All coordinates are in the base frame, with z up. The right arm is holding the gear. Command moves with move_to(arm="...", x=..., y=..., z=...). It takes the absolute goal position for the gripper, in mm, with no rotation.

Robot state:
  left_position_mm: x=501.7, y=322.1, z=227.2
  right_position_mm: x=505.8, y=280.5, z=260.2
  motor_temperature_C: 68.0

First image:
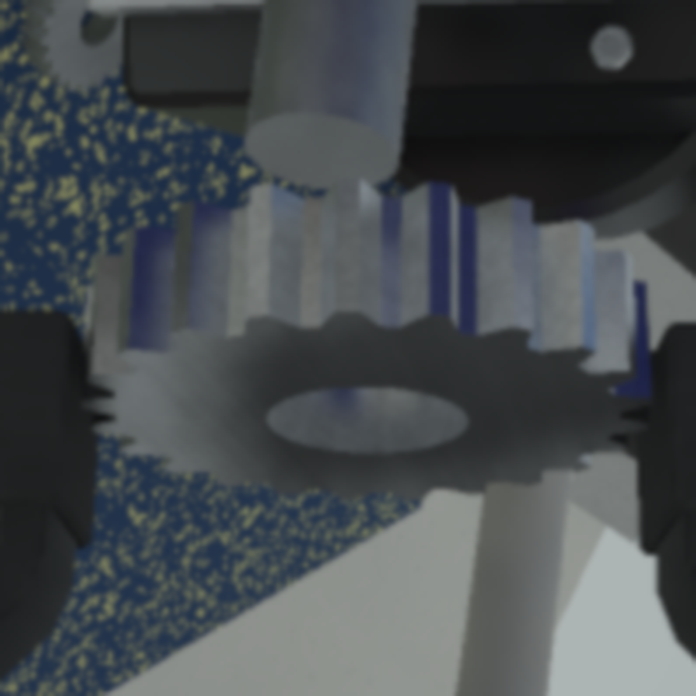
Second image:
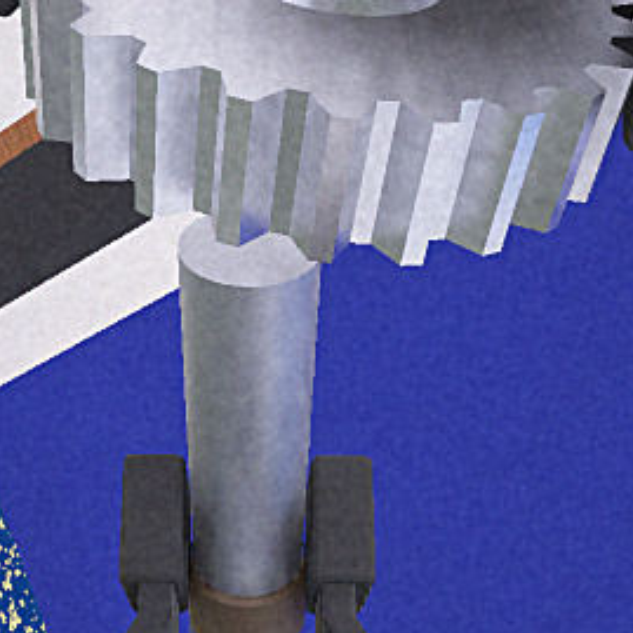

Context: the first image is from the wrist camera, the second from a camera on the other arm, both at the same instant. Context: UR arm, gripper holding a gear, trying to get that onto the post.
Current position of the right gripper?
x=505.8, y=280.5, z=260.2
